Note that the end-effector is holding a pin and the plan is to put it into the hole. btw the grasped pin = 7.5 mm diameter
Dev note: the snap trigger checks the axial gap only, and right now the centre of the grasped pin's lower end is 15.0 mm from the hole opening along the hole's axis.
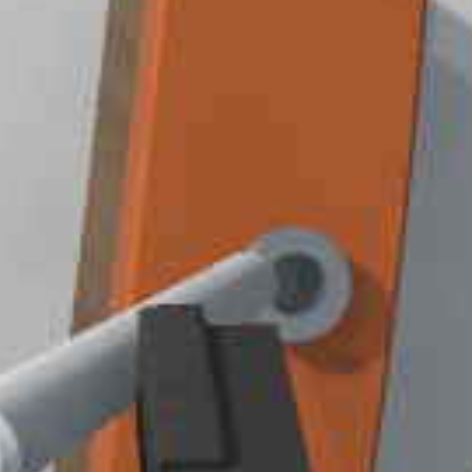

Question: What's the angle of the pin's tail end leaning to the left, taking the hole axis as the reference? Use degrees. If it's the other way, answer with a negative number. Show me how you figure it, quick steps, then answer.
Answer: Tip at (249, 282)
50 mm back along its center line: (107, 370)
If it were straight, that would be at (338, 299)
The difference has a component of 224.6 px to the left
At about 11.86 px/mm, that's 224.6 / 11.86 = 18.9 mm
Its tail end leans asin(18.9 / 50) = 22° that way, so its tip points to the right
So: 22
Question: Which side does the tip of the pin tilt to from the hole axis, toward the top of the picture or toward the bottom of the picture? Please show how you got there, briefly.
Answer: Tip at (249, 282)
50 mm back along its center line: (107, 370)
If it were straight, that would be at (338, 299)
The difference has a component of 73.3 px toward the bottom of the picture
At about 11.97 px/mm, that's 73.3 / 11.97 = 6.1 mm
Its tail end leans asin(6.1 / 50) = 7° that way, so its tip points toward the top of the picture
So: up
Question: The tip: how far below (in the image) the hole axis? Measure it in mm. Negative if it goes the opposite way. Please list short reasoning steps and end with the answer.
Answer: Tip at (249, 282), hole at (296, 285)
Gap along the axis ≈ 15.0 mm
Pushed straight in, it lands at (232, 279)
Its miss has a component of 5.7 px toward the top of the picture
Scale that way ≈ 7.57 px/mm
Offset = 5.7 / 7.57 = 0.8 mm
So: -0.8
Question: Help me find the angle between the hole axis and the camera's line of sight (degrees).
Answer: 11°
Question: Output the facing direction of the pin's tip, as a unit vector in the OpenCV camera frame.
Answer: [0.41, -0.13, 0.90]
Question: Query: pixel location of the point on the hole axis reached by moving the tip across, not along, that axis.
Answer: (318, 288)
